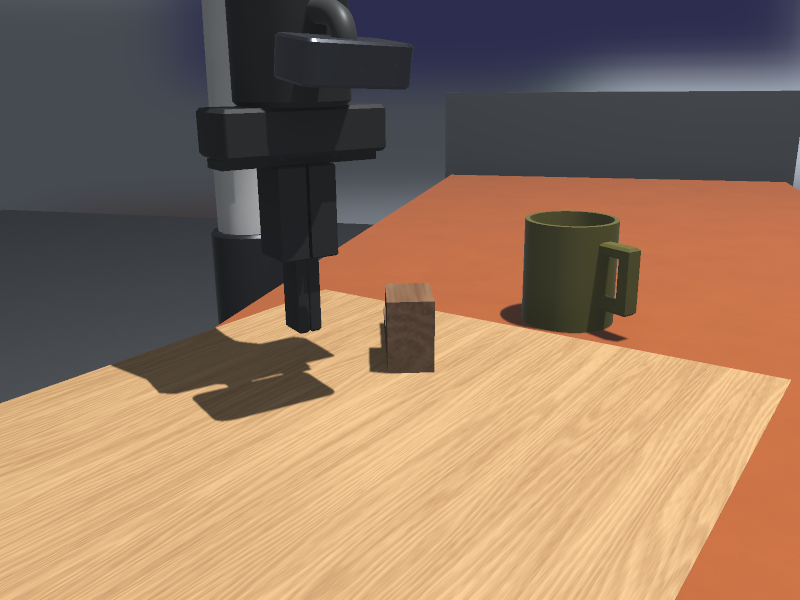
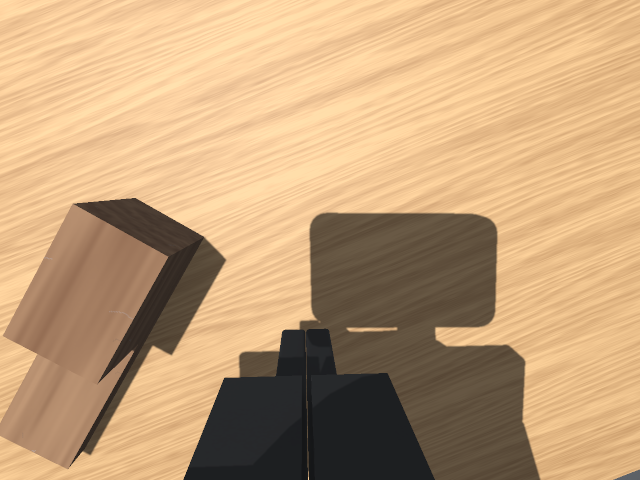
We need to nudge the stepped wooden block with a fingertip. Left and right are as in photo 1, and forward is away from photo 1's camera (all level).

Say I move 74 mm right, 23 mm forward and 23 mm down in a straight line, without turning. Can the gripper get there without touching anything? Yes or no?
No
